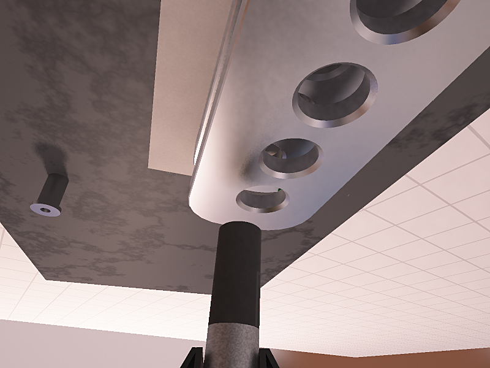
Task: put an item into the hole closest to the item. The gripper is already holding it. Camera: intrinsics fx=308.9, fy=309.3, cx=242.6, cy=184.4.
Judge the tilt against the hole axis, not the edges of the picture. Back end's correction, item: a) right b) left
a
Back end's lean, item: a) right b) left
b
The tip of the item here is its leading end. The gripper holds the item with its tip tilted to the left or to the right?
The tip is tilted to the right.
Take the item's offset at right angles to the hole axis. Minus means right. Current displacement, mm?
8 mm
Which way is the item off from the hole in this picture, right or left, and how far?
Left, 8 mm
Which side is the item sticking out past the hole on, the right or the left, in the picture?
left
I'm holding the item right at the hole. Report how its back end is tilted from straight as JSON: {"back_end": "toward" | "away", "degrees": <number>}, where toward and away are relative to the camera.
{"back_end": "toward", "degrees": 3}
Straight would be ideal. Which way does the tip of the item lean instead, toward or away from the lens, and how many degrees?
Away from the lens, 3°
